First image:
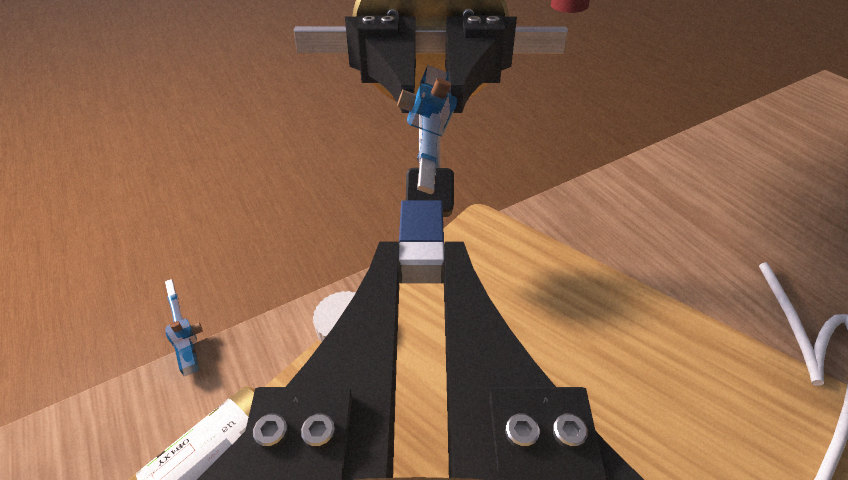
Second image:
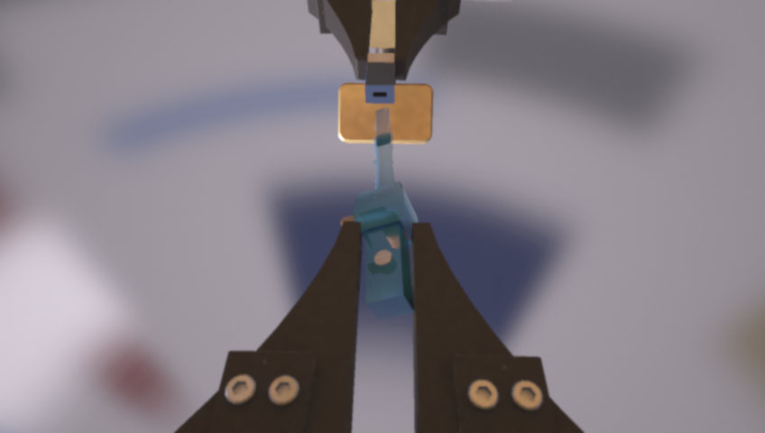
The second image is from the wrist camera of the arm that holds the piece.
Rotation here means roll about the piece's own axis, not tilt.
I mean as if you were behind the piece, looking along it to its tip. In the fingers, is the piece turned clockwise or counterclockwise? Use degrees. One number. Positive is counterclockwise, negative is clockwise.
+21

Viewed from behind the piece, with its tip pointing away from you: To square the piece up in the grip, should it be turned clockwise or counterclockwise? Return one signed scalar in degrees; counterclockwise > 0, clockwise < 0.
-21

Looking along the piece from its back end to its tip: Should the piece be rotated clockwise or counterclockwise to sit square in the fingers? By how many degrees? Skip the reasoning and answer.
21° clockwise

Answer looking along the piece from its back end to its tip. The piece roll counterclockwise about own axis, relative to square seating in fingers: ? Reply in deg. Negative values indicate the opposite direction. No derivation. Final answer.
+21
